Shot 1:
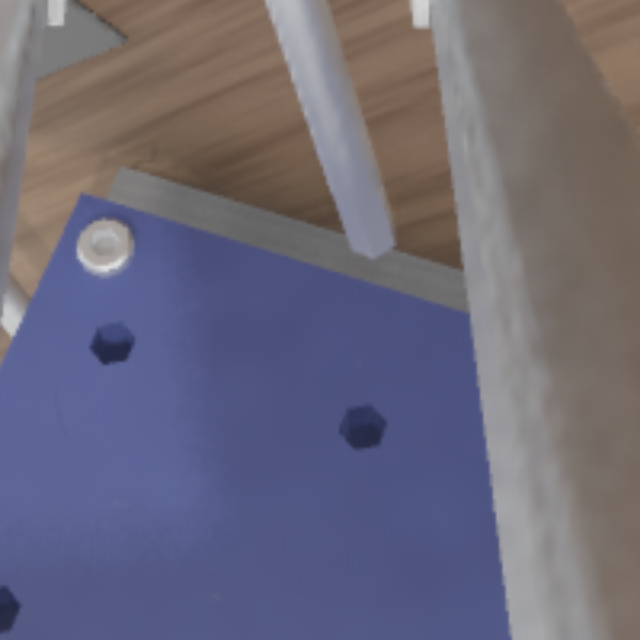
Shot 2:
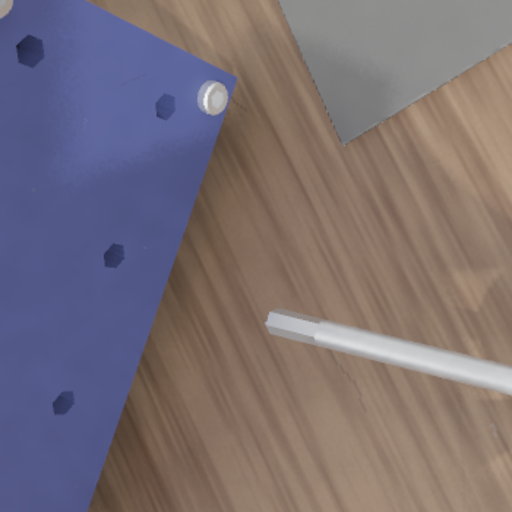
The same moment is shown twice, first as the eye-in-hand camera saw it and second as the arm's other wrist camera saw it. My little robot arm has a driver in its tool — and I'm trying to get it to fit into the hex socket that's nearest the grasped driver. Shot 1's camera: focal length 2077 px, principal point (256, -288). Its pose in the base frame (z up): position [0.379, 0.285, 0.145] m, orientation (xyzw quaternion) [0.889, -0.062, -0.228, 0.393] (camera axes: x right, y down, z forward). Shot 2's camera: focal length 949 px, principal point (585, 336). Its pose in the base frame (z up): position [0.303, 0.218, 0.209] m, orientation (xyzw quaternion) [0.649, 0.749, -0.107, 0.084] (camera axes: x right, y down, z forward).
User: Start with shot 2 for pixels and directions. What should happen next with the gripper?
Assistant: Tilt the driver's rear end 8 degrees toward the bottom of the picture, pivoting on its tip. Twist it 21 degrees clockwise, as seen from its rear end. Shift the driver 6 mm nearer to the camera. Then guide it straight in.
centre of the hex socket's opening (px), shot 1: (362, 427)
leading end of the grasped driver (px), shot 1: (373, 237)
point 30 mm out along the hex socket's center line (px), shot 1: (345, 295)
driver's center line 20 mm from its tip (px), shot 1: (334, 117)
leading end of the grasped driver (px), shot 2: (272, 320)
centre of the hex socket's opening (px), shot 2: (114, 256)
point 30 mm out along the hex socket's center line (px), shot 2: (251, 313)
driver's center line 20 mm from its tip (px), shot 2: (374, 346)
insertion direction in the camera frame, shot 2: [-0.90, -0.35, 0.26]
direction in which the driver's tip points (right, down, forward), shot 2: [-0.94, -0.22, 0.25]
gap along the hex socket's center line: 30 mm
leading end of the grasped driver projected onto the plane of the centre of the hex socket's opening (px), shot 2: (137, 263)
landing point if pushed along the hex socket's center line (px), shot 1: (388, 374)
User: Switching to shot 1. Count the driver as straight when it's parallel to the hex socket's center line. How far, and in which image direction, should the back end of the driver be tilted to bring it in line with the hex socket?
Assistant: 6° to the right
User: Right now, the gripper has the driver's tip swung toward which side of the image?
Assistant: Right
